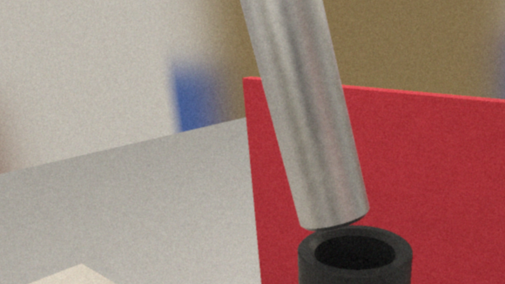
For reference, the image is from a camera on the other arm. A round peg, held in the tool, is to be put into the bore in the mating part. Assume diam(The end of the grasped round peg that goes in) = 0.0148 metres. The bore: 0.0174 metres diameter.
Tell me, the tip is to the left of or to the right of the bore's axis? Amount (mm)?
left, 4.1 mm
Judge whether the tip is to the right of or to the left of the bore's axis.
left
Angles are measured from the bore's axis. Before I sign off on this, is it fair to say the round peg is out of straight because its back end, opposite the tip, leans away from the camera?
Yes
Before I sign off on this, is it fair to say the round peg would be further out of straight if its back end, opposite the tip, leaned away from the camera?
Yes
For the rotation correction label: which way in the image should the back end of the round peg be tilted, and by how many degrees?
Right, 14°
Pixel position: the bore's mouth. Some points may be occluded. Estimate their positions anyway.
(354, 247)
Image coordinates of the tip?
(335, 220)
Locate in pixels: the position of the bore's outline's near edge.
(355, 266)
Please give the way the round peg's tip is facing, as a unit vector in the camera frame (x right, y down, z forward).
[0.24, 0.94, 0.26]
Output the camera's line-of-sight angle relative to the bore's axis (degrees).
64°
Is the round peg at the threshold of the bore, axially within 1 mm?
no
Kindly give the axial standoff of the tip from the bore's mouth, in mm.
6.5 mm
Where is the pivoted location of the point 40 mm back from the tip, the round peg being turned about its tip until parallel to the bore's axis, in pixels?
(336, 11)
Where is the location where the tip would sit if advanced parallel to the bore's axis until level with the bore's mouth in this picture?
(335, 248)
